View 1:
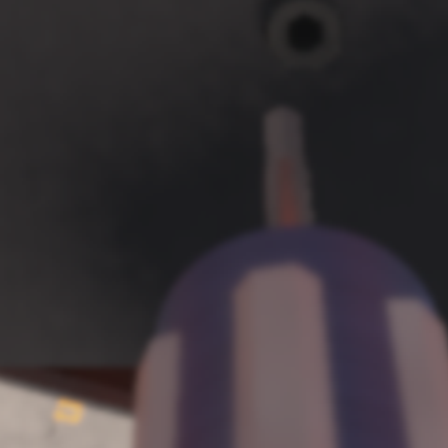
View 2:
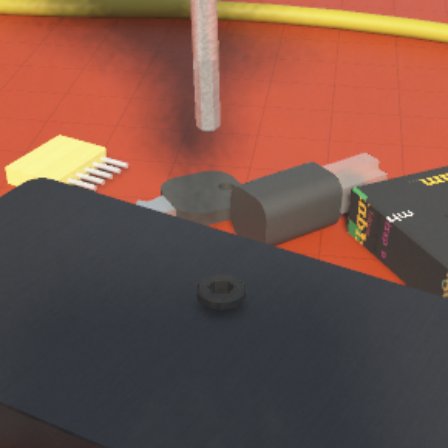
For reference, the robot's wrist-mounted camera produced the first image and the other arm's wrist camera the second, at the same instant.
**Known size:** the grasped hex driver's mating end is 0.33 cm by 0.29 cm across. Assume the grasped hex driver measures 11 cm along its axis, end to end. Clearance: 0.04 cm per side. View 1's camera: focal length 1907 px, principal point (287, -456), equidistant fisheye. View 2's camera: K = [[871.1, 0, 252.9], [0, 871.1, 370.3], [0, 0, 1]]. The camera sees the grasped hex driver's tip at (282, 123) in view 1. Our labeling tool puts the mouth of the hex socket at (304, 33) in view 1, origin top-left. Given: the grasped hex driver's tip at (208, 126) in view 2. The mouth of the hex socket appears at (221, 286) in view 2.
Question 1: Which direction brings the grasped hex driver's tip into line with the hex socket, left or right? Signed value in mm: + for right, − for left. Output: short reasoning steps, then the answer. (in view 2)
Tip at (208, 126), hex socket at (221, 286)
Gap along the axis ≈ 25.6 mm
Pushed straight in, it lands at (209, 283)
Its miss has a component of 11.5 px left
Scale that way ≈ 6.47 px/mm
Offset = 11.5 / 6.47 = 1.8 mm
Final answer: 1.8
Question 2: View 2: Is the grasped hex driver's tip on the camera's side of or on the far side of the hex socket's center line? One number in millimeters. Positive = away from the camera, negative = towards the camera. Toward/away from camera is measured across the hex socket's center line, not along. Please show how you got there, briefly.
View 2: tip at (208, 126), hex socket at (221, 286)
View 1: tip at (282, 123), hex socket at (304, 33)
Let g be the gap along the axis, d the offset away from view 2's camera, and s the offset to the right in view 2
s ≈ -1.8 mm
In view 2 it looks 21.7 mm out along the axis: 0.83 g + 0.56 d = 21.7
In view 1 it looks 7.4 mm out along the axis: 0.29 g - 0.83 d - 0.49 s = 7.4
Solving: g = 25.4 mm, d = 1.0 mm
Final answer: 1.0
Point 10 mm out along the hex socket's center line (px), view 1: (305, 65)
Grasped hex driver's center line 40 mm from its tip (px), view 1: (299, 378)
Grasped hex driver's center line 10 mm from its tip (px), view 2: (205, 55)
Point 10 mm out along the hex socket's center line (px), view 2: (221, 229)
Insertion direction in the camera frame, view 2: [-0.02, 0.77, 0.64]
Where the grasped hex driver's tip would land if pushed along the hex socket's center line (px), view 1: (283, 34)
